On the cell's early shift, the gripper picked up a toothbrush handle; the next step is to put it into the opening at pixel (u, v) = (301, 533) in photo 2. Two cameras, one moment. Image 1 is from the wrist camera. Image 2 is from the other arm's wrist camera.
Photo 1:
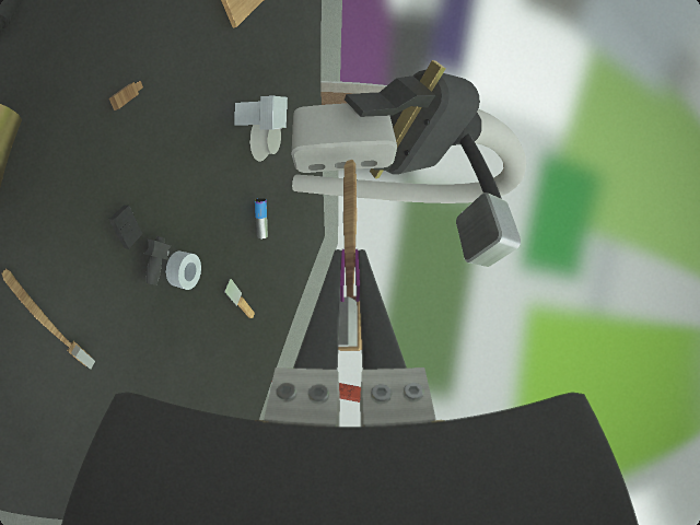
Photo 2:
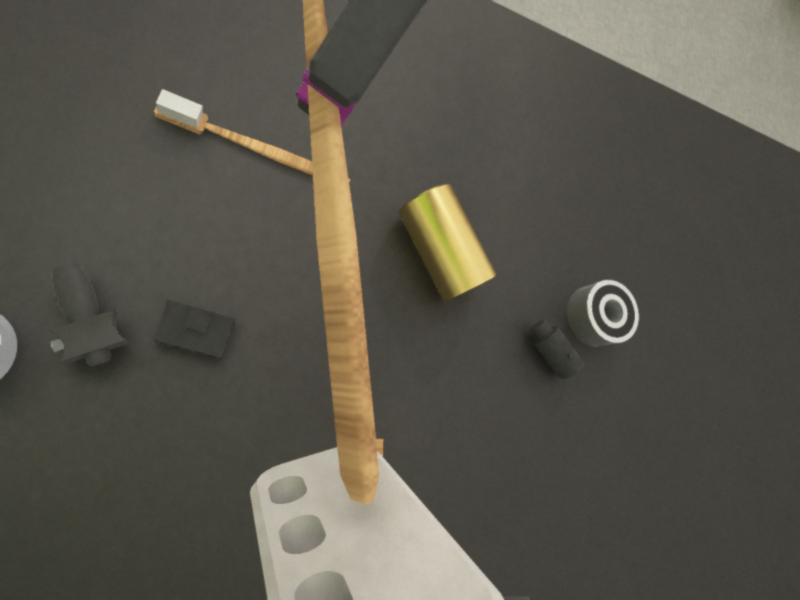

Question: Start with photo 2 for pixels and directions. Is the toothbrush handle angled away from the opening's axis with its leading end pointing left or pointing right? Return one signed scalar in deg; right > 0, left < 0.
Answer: -5
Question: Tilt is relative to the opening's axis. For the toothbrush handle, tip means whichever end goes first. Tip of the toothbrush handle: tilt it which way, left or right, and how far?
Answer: 5° to the right
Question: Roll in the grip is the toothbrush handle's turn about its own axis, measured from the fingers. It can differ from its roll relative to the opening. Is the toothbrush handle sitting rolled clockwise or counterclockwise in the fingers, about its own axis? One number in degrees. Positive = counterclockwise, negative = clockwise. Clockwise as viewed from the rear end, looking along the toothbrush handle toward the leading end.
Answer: 26
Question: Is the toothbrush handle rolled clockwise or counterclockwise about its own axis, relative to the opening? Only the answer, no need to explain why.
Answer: Counterclockwise
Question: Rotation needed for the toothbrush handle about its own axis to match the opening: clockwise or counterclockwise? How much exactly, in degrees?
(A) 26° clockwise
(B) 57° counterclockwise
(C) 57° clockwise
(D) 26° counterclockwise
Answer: A
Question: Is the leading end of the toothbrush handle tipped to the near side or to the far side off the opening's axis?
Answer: Near side
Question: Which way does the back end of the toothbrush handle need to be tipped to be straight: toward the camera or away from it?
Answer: The back end needs to be tipped toward the camera.
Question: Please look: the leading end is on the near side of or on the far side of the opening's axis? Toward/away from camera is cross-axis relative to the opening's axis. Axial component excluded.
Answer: Near side
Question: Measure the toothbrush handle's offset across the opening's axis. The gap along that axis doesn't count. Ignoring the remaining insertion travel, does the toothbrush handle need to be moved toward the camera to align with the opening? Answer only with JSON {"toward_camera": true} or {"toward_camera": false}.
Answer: {"toward_camera": false}
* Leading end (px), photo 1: [349, 161]
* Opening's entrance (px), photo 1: [342, 165]
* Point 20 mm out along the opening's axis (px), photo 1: [345, 190]
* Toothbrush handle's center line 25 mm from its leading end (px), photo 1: [349, 192]
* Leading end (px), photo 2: [361, 499]
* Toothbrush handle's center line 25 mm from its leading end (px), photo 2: [347, 349]
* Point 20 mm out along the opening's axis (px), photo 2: [278, 420]
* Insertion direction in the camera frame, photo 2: [0.16, 0.98, 0.14]
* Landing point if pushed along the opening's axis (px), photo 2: [366, 524]
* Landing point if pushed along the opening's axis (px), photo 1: [349, 155]
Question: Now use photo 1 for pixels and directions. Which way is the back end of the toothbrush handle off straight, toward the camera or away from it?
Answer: Toward the camera, by 6°.
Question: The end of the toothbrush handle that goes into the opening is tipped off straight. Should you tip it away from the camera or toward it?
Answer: toward
